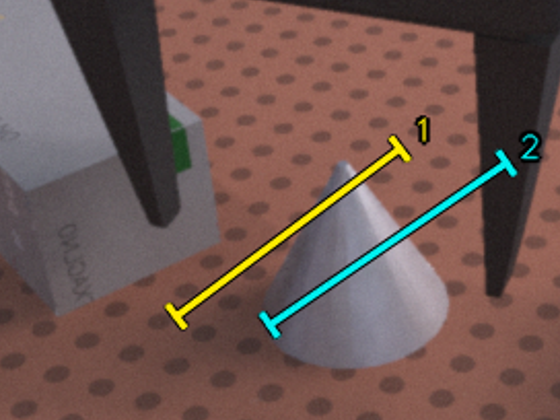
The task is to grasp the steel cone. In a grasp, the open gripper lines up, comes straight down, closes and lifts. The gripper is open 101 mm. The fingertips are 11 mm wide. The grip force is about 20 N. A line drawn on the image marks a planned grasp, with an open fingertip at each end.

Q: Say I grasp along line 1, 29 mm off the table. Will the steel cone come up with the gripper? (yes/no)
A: no
